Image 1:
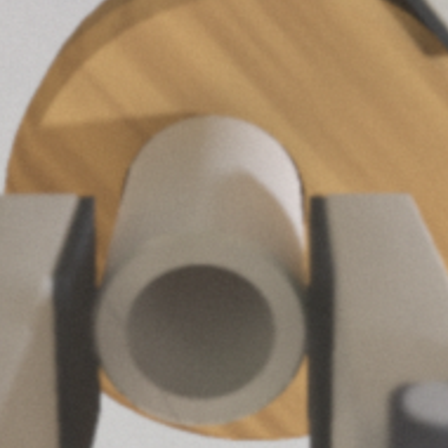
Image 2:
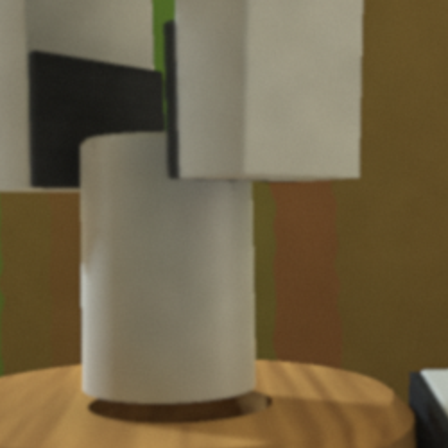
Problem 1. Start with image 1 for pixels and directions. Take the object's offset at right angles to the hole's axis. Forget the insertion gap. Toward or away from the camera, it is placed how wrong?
Too much toward the camera

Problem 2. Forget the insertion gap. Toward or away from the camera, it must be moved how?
Away from the camera
